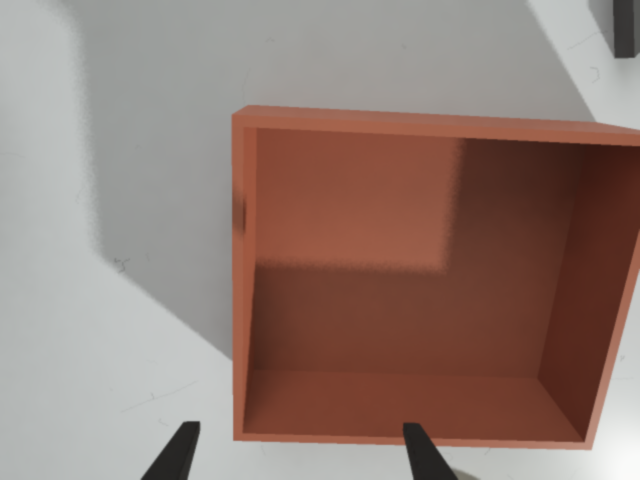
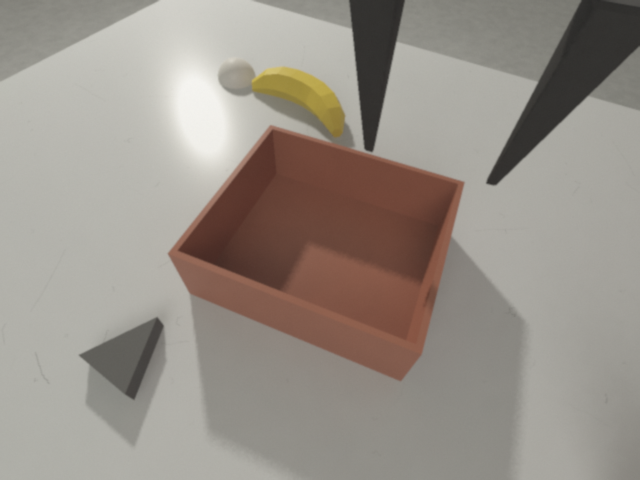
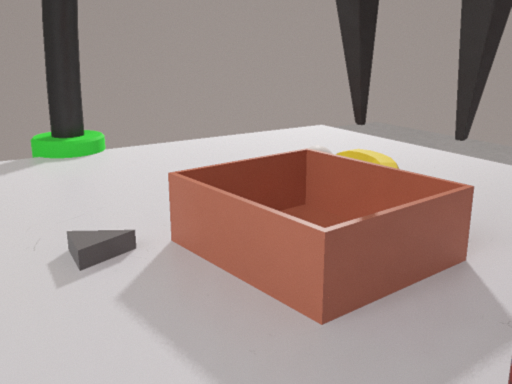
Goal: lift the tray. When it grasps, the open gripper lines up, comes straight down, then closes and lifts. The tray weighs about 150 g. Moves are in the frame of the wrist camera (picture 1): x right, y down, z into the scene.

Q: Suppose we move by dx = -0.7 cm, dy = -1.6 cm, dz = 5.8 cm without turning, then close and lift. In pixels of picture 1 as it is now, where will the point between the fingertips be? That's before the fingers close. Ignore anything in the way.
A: [292, 342]

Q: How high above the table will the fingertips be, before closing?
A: 2.6 cm

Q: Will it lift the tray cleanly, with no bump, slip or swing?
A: Yes
